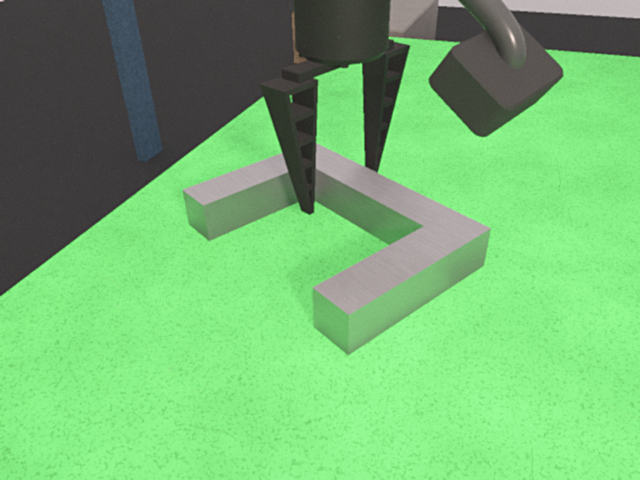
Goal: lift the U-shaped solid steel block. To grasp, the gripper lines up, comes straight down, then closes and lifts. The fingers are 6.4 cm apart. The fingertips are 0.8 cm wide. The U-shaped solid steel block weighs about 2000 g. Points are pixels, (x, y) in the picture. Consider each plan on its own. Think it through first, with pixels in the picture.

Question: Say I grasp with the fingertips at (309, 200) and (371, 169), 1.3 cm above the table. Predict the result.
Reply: Way in: clear.
The fingers overlap it by 1.5 cm from their tips.
Width at the pads: 2.7 cm
Once gripped, the pads press on it about 5° from head-on.
Weight: about 2000 g
Center of mass: (343, 218), 4.6 cm horizontally from the middle of where it's gripped
That's more twist than the pads can resist.
Answer: It swings in the fingers, since they grip too far from its center of mass.

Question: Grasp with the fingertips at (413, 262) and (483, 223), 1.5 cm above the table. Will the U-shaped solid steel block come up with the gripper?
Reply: Way in: a finger hits the U-shaped solid steel block at (404, 245).
Answer: No.
